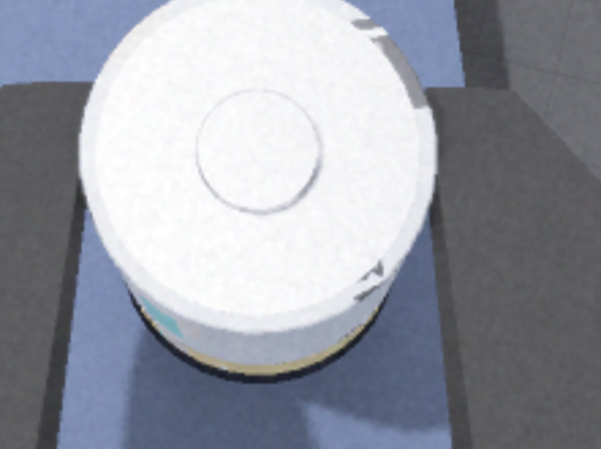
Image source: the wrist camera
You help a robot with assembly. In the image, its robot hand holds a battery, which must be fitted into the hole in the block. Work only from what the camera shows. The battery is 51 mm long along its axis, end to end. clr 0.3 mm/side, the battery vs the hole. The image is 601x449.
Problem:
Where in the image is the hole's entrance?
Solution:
(258, 245)
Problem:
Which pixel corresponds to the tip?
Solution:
(259, 234)
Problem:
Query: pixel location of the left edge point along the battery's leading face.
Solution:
(120, 234)
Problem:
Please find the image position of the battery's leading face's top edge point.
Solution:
(258, 97)
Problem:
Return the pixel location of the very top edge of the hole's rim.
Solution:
(257, 111)
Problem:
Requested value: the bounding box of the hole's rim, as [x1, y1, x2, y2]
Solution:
[120, 111, 397, 383]
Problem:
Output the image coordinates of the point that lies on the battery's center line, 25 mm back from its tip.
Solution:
(258, 198)
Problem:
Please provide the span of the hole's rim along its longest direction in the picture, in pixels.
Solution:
277
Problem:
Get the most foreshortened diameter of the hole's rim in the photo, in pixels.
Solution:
270
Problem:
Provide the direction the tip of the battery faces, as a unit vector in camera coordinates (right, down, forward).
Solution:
[0.02, 0.20, 0.98]
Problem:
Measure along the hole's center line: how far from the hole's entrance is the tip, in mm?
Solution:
Unclear when looking along the axis: about 0 to 20 mm. A look from the side would settle it.
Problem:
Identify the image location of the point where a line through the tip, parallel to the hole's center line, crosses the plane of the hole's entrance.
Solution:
(258, 247)
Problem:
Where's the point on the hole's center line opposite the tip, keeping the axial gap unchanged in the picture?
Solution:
(258, 231)
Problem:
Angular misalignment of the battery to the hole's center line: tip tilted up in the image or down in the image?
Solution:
up
